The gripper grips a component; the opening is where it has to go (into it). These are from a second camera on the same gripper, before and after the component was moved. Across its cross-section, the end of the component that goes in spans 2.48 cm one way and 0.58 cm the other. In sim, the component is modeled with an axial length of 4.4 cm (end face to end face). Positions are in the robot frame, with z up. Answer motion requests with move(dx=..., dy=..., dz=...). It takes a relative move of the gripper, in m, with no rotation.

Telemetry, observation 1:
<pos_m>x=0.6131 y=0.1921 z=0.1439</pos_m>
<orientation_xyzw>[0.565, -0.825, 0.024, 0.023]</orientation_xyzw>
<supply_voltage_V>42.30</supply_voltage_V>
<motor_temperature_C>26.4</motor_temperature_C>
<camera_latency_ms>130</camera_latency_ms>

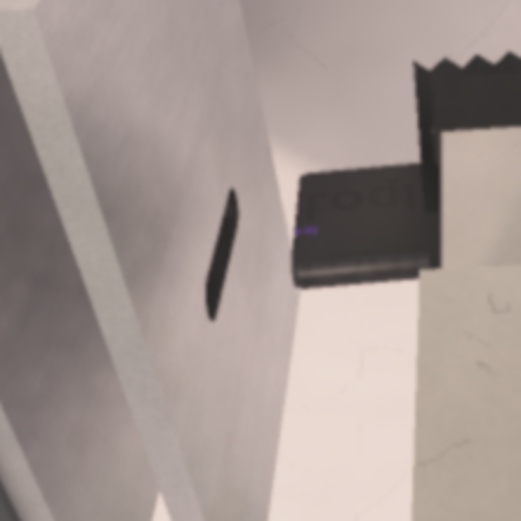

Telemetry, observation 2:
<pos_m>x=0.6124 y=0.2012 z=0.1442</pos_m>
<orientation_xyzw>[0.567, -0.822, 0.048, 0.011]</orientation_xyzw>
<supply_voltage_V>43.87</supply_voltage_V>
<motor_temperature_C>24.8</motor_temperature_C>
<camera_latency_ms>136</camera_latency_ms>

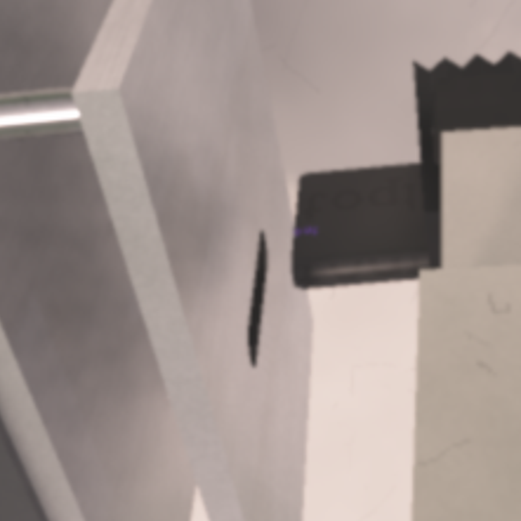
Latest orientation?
[0.567, -0.822, 0.048, 0.011]
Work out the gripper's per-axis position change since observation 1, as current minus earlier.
x=-0.0007 y=0.0091 z=0.0003
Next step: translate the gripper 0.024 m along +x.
move(dx=0.0240, dy=0.0000, dz=0.0000)
